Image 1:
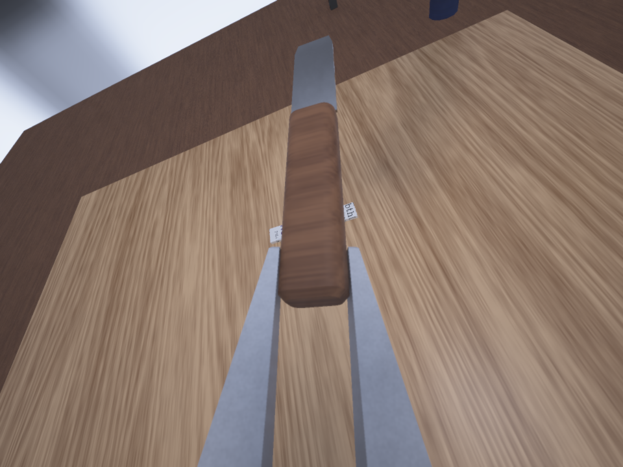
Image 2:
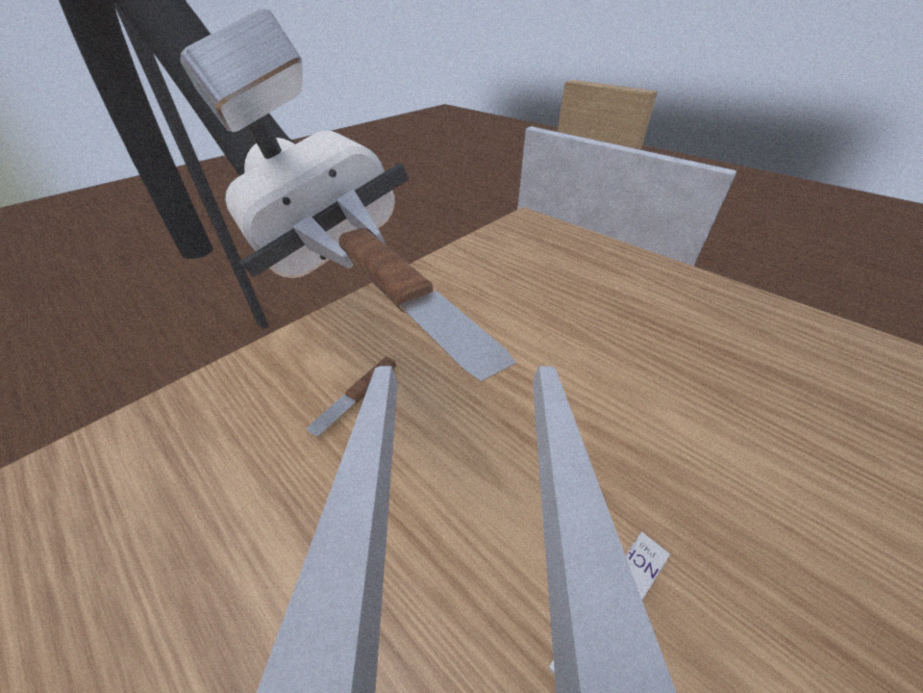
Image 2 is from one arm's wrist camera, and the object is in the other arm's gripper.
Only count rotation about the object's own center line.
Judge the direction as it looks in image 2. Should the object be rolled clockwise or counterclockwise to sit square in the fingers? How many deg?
Counterclockwise, 17°

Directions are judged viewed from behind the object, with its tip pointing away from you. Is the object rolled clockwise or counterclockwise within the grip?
Counterclockwise

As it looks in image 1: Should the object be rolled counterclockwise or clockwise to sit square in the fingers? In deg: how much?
Clockwise, 17°

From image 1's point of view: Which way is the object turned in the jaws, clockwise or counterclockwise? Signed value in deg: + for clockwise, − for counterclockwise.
-17
